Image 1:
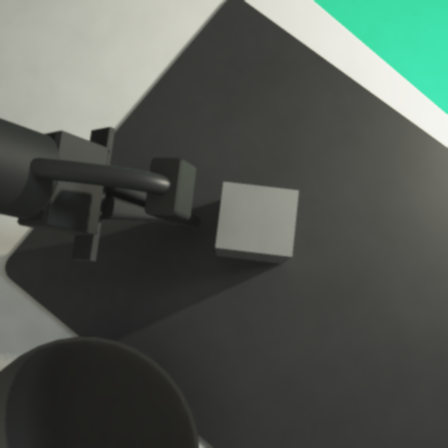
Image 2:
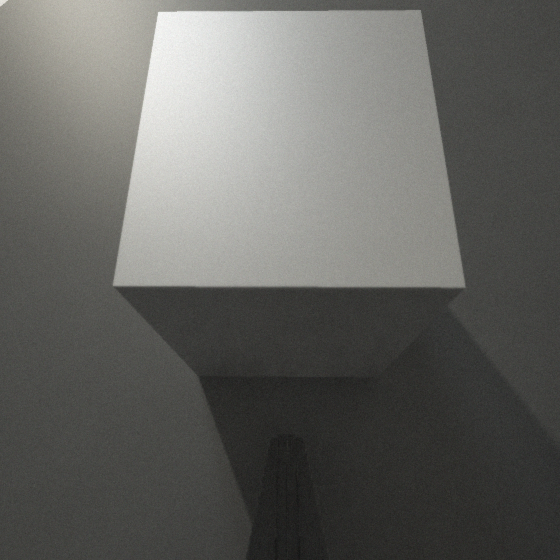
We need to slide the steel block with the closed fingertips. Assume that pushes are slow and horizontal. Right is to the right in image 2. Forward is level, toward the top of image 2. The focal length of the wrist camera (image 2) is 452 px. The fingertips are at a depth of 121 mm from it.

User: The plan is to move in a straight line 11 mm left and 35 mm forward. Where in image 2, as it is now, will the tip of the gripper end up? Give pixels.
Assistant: [249, 336]

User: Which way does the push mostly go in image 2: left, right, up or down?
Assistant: up

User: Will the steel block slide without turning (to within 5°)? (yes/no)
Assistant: no
